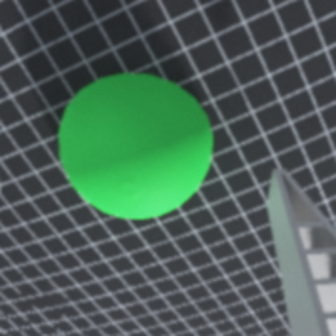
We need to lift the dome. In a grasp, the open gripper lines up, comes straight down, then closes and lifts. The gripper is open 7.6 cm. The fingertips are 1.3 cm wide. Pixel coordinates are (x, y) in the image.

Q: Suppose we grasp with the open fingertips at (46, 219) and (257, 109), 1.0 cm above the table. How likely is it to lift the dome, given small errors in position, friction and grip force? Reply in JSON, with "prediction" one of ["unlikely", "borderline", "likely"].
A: {"prediction": "borderline"}
